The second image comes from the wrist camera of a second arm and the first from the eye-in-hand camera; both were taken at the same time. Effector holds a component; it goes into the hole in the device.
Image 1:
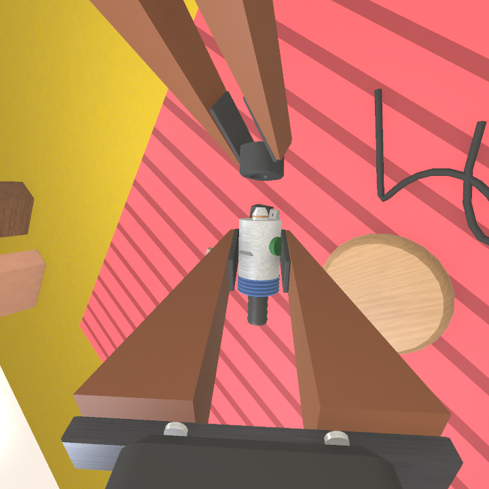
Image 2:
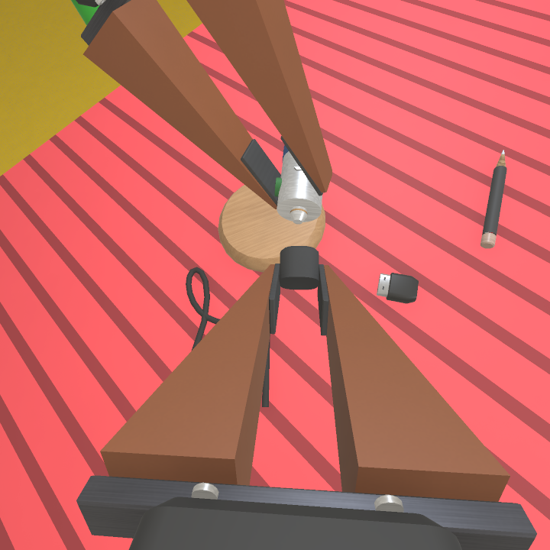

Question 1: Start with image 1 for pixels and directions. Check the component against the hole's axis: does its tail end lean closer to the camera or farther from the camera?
farther

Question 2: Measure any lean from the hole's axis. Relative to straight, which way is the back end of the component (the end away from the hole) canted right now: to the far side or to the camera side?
Far side
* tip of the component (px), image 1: (260, 207)
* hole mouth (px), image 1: (258, 176)
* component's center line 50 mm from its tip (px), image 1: (258, 293)
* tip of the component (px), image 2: (297, 221)
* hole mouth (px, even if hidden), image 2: (300, 252)
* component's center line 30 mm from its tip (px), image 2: (302, 174)
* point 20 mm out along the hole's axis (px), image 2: (301, 216)
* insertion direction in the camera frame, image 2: [-0.04, 0.96, -0.28]
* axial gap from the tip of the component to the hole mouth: 1.71 cm
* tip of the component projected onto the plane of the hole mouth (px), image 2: (297, 252)
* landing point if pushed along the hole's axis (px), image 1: (261, 176)

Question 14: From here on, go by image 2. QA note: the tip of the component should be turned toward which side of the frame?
Right

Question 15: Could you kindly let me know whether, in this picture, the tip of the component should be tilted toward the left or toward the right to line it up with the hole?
The tip should be tilted toward the right.
